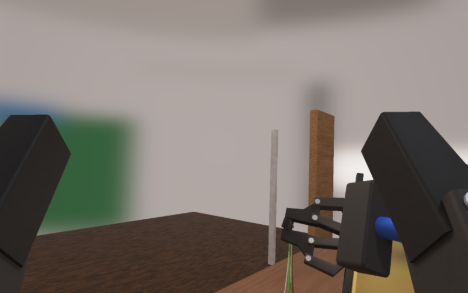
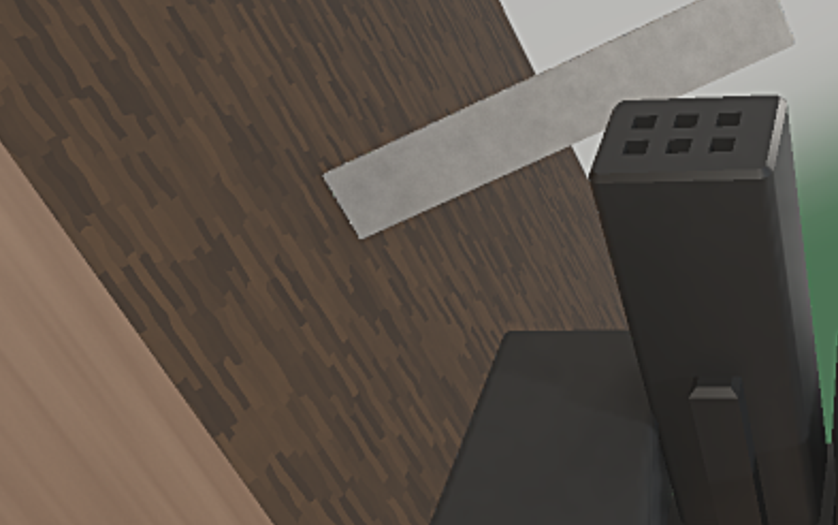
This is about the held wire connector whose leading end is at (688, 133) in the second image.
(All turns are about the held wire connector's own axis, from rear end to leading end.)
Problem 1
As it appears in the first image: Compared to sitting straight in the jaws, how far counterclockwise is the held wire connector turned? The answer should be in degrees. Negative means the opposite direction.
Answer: -8
